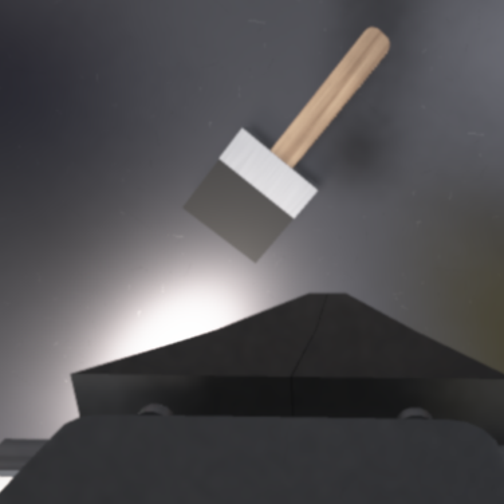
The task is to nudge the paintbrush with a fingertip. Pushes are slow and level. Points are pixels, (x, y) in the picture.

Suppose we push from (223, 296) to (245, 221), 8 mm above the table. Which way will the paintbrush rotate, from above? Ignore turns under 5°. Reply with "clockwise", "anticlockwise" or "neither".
neither
